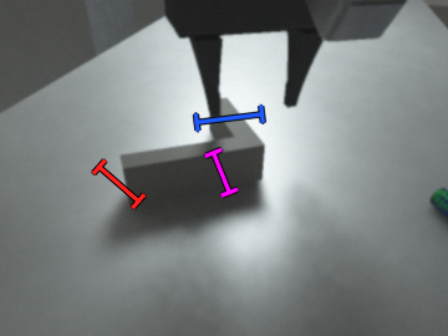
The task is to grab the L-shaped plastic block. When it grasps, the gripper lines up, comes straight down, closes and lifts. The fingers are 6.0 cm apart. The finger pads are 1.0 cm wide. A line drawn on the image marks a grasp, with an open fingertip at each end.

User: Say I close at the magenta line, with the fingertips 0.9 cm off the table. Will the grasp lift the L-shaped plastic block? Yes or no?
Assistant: Yes
